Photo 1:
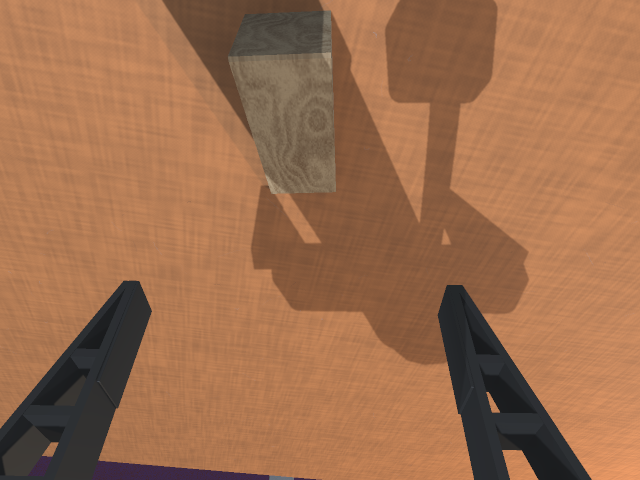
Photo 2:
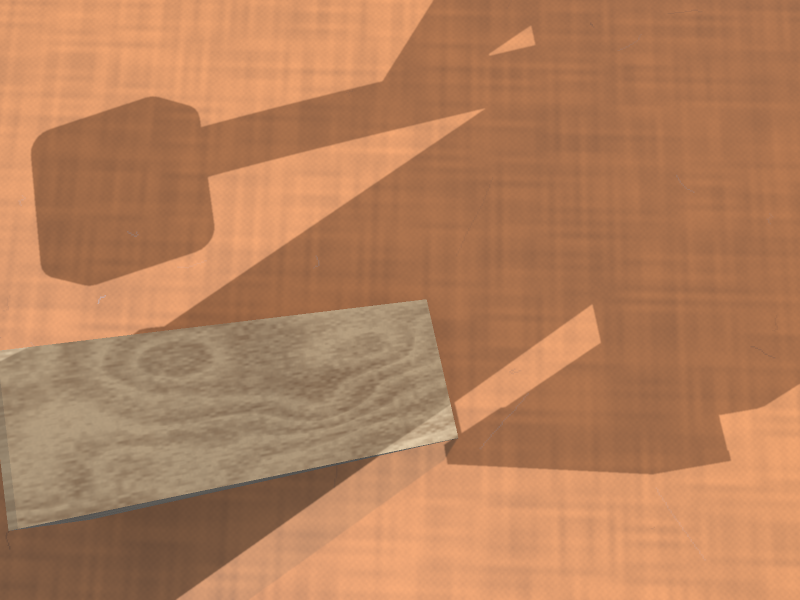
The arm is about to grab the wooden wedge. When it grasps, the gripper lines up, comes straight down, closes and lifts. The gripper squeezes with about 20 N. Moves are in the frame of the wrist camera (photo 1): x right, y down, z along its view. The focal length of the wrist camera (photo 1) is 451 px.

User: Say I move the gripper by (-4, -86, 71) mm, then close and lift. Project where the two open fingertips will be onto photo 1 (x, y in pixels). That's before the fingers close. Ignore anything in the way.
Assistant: (194, 100) and (393, 102)

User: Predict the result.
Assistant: It's held firmly, and lifts cleanly.

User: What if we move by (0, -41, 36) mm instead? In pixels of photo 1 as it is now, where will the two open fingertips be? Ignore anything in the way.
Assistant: (180, 183) and (417, 185)

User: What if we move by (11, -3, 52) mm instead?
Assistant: (215, 274) and (434, 277)

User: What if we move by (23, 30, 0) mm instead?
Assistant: (216, 388) and (512, 393)
